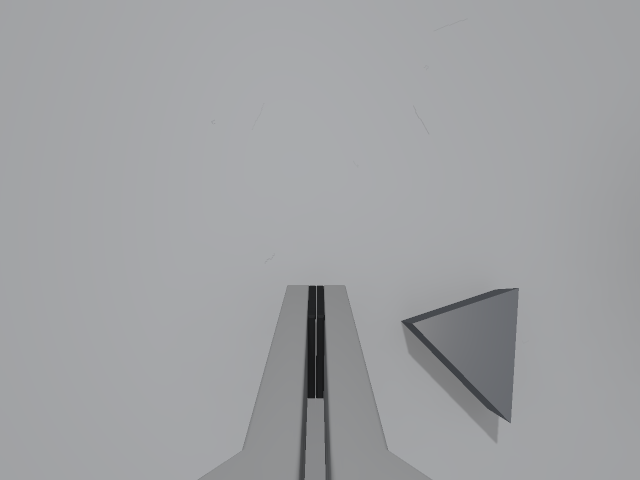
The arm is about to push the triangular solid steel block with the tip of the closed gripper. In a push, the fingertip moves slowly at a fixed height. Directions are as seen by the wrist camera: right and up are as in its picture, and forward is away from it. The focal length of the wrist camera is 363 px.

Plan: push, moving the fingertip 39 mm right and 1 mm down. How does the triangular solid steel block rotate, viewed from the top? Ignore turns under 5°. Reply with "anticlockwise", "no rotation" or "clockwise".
clockwise
